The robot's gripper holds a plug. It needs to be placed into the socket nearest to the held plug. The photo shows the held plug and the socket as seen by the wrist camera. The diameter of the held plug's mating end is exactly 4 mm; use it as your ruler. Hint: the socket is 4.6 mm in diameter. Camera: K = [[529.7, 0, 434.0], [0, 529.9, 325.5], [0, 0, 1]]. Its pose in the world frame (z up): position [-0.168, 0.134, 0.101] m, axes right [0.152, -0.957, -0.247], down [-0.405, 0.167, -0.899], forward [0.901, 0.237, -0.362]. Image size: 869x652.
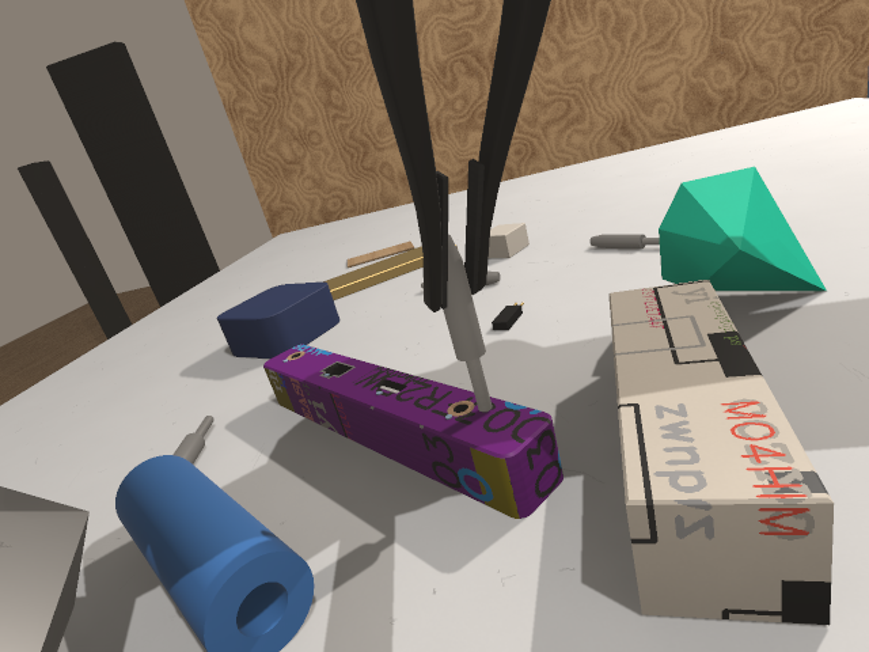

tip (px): (485, 409)
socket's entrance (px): (460, 408)
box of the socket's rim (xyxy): [453, 404, 468, 412]
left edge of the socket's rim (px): (453, 410)
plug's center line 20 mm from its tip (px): (469, 347)
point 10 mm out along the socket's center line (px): (452, 379)
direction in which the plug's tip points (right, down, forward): [0.26, 0.90, 0.34]
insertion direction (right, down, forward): [0.25, 0.90, 0.36]

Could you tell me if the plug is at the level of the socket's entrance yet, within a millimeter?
yes
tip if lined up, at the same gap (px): (460, 407)
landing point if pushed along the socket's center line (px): (486, 410)

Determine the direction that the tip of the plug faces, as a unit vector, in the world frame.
[-0.02, -0.02, -1.00]

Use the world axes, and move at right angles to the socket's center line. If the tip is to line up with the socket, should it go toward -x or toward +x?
+x

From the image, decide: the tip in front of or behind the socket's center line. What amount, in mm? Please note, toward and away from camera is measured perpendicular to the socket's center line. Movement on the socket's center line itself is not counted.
in front, 4.5 mm

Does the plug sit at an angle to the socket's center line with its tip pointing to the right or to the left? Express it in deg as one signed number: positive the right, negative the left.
1

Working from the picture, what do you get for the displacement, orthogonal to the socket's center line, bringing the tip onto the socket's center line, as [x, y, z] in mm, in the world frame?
[2.8, 7.8, 0.0]

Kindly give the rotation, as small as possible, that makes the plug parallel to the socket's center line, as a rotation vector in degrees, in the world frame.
[1, -1, 0]
